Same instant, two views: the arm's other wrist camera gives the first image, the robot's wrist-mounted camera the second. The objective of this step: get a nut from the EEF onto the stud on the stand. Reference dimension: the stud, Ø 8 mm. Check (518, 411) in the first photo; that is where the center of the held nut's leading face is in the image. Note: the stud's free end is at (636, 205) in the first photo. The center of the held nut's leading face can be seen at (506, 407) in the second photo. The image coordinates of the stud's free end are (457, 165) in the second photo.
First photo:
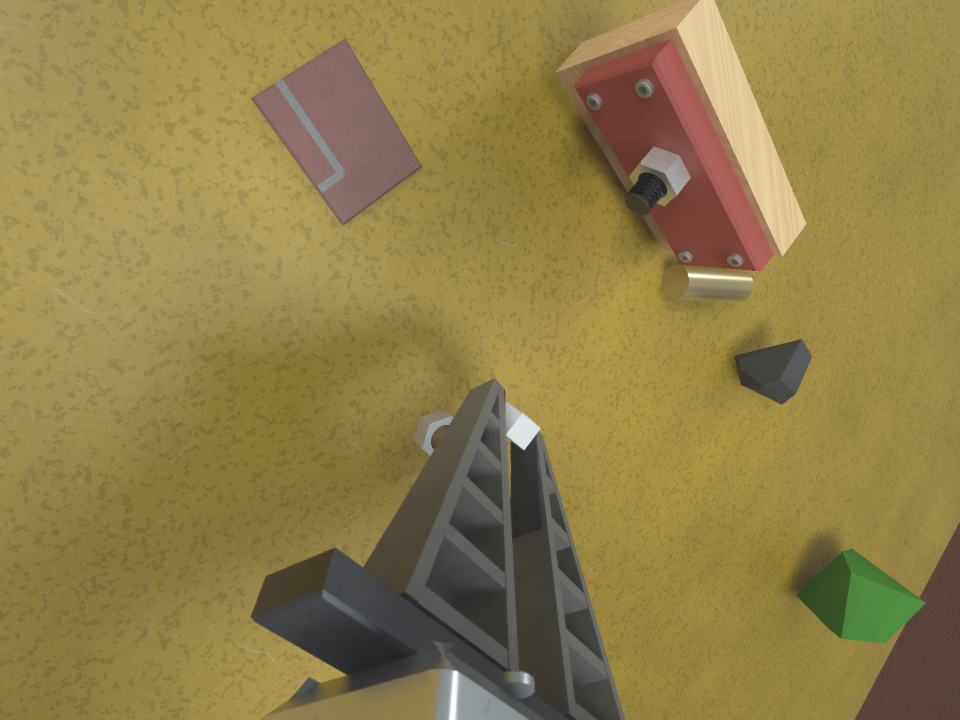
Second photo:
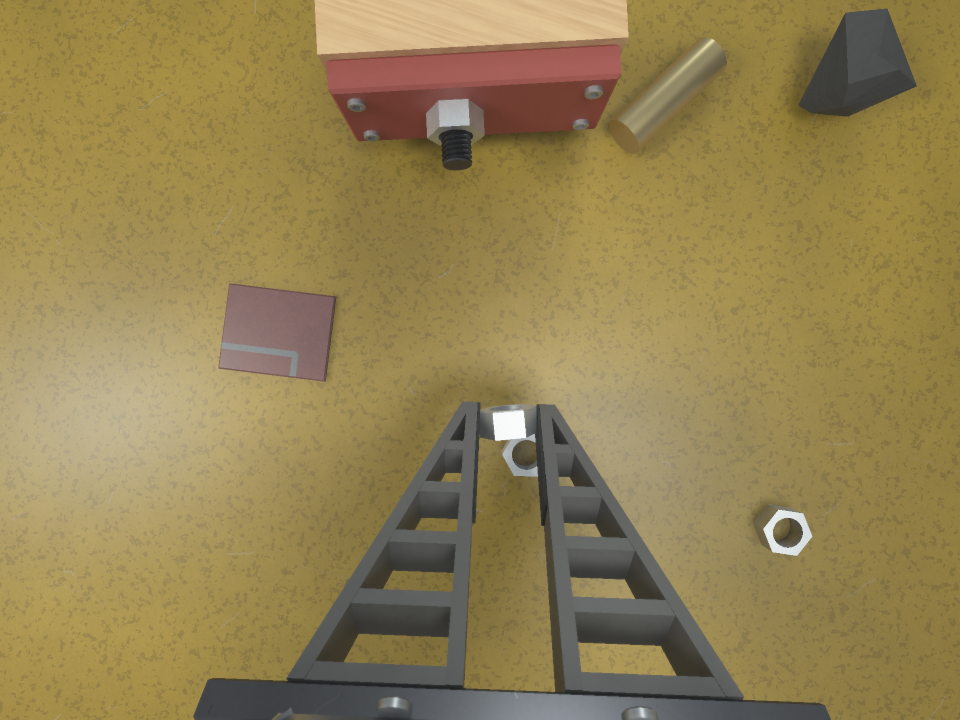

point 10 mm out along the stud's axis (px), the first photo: (614, 232)
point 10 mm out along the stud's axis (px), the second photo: (459, 204)
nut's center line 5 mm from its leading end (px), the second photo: (508, 427)
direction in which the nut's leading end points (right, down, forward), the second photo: [-0.10, -0.99, -0.03]
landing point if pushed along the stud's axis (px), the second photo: (494, 158)
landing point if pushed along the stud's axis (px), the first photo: (661, 231)
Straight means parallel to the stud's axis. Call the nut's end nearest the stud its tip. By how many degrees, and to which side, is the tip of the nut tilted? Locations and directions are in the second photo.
3° to the left
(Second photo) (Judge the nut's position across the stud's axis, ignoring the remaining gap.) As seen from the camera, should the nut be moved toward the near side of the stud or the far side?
far
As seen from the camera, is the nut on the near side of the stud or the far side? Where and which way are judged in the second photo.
near
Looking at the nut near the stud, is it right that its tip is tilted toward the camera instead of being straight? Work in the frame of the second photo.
Yes
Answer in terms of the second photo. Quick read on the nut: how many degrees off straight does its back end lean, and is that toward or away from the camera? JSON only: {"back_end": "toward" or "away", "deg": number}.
{"back_end": "away", "deg": 2}
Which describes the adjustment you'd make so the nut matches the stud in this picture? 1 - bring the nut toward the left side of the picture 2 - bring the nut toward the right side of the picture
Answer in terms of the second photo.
1
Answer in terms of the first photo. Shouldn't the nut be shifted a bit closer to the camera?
Yes
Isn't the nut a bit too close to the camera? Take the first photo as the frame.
No
